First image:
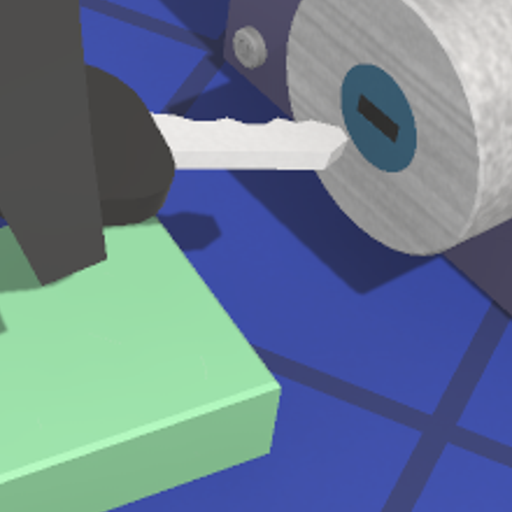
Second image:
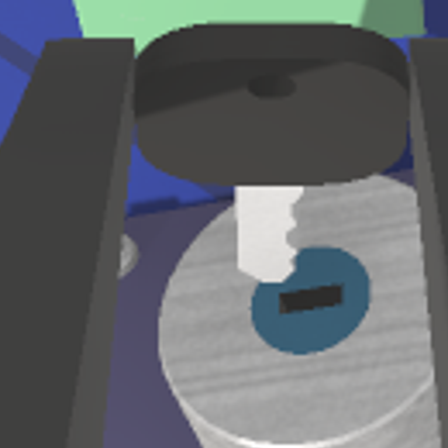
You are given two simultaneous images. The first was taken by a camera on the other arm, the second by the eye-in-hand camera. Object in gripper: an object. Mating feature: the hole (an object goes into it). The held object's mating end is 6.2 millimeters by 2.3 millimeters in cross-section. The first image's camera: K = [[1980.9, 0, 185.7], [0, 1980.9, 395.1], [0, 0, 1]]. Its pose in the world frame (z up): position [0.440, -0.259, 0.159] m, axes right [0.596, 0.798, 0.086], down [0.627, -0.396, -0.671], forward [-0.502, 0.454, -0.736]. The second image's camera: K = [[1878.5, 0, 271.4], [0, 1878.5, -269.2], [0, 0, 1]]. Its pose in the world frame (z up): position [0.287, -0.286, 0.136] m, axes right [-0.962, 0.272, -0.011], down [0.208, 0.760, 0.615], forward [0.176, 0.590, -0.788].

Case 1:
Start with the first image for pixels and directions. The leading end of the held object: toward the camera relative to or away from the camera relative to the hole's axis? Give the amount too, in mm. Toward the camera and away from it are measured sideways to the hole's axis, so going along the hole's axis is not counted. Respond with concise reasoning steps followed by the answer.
The first image: tip at [340, 142], hole at [378, 118]
The second image: tip at [271, 270], hole at [310, 299]
Let g be the gap along the axis, d the offset away from the first image's camera, and s the offset downward in the first image
s ≈ 0.7 mm
In the first image it looks 4.5 mm out along the axis: 0.82 g + 0.58 d = 4.5
In the second image it looks -2.2 mm across the axis (right is positive): 0.86 d - 0.5 s = -2.2
Solving: g = 7.0 mm, d = -2.2 mm
Answer: Toward, 2.2 mm
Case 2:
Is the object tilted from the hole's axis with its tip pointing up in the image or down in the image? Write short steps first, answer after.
Tip at [340, 142]
20 mm back along its center line: [169, 140]
If it were straight, that would be at [187, 209]
The difference has a component of 71.0 px up in the image
At about 10.11 px/mm, that's 71.0 / 10.11 = 7.0 mm
Its tail end leans asin(7.0 / 20) = 20° that way, so its tip points down in the image
Answer: Down
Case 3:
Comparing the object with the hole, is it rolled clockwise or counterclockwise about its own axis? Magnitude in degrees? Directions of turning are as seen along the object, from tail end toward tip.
Clockwise, 1°
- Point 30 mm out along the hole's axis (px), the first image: [151, 218]
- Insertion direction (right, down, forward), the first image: [0.80, -0.40, 0.45]
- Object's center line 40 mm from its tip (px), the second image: [271, 65]
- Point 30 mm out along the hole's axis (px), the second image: [222, 101]
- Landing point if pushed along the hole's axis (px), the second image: [291, 313]
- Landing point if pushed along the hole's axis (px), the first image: [391, 119]
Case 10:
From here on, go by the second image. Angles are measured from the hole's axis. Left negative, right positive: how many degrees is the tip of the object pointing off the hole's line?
-10°
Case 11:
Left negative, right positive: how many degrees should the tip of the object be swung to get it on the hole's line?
10°
